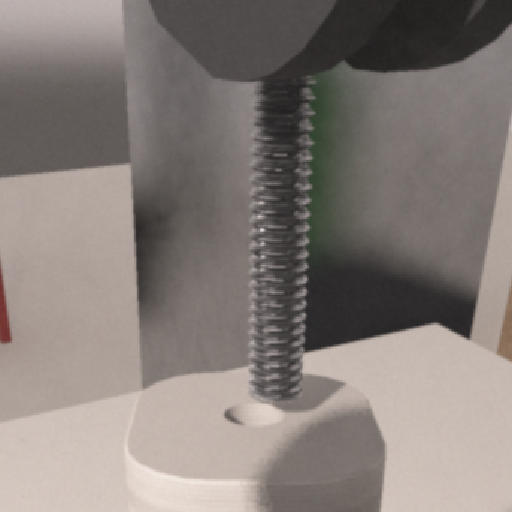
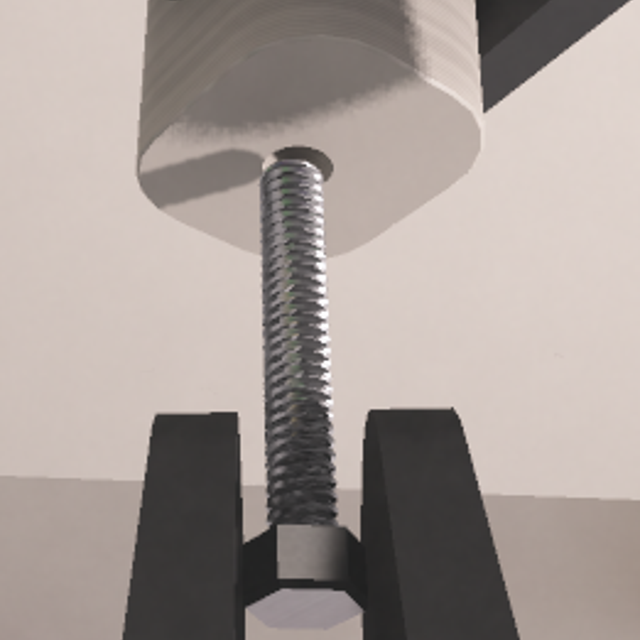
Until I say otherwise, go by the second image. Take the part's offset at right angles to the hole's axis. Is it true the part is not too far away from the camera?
Yes

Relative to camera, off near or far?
Near

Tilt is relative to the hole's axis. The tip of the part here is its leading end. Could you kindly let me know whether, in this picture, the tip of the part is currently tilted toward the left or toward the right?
The tip is tilted toward the left.

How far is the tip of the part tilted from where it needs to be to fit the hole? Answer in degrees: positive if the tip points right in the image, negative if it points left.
-2°

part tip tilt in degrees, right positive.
-2

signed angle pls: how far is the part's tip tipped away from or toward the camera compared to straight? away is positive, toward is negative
+2°

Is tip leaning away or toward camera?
away
